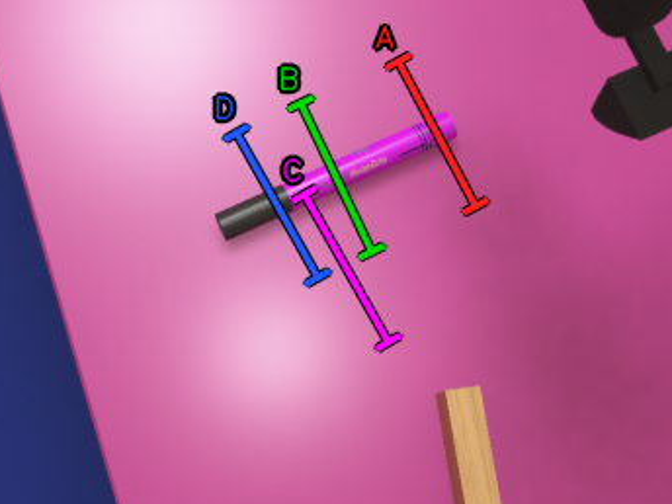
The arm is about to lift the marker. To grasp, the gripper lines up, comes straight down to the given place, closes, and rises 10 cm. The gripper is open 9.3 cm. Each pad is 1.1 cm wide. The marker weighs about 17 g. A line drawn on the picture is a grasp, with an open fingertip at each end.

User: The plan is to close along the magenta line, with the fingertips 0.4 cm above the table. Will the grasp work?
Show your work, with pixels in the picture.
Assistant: Open fingertips: (304, 194) and (388, 342)
Way in: a finger hits the marker at (312, 183).
Answer: No
